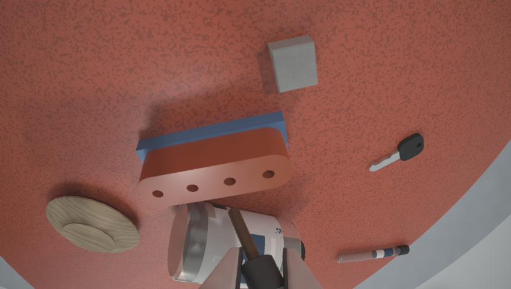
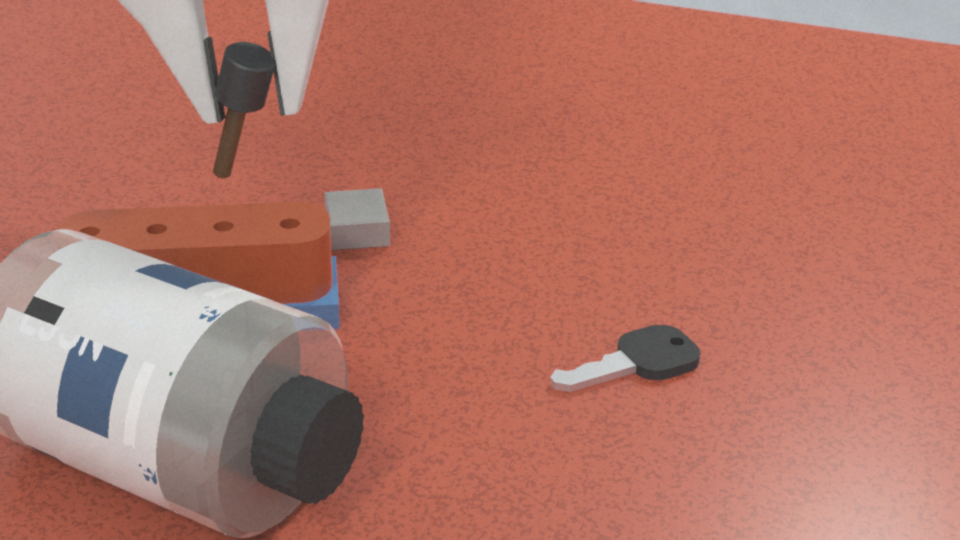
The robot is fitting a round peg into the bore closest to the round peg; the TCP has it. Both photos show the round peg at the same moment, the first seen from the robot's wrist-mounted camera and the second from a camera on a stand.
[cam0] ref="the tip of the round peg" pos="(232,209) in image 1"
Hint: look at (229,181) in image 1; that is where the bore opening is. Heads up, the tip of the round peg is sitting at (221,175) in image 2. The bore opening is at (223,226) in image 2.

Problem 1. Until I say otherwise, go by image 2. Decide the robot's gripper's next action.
Tilt the round peg's back end 14.7° left and 9.2° away from the camera, pivoting on its tip. Then push it straight in.
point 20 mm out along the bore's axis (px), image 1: (232,219)
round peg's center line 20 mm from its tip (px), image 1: (251,251)
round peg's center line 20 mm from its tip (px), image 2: (236,113)
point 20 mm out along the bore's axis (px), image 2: (218,160)
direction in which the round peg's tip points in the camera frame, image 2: [-0.29, 0.75, 0.59]
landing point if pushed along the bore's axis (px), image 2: (225,225)
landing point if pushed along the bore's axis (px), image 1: (230,181)
